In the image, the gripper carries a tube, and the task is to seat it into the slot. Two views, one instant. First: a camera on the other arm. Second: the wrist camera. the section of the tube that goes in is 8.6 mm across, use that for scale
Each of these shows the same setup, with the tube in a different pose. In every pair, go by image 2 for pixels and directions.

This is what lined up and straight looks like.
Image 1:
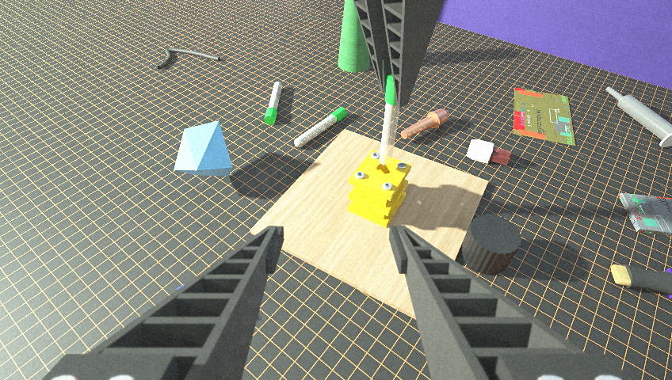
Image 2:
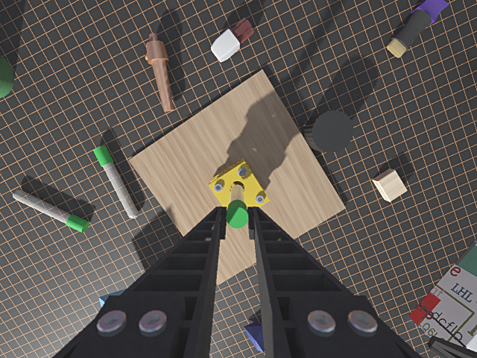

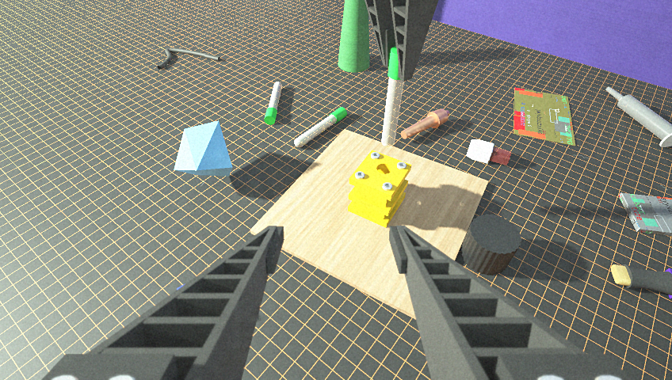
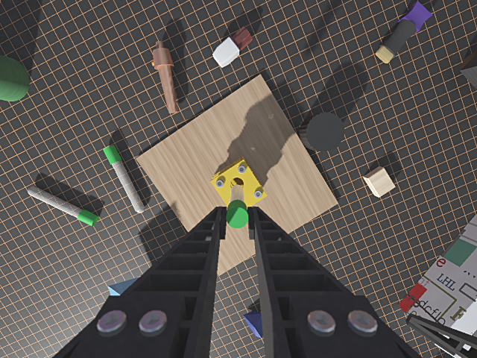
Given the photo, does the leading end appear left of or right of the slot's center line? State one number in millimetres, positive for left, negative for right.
-0.1

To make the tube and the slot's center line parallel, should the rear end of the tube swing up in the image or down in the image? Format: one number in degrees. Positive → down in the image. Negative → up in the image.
0

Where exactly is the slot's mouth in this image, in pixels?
[237, 184]
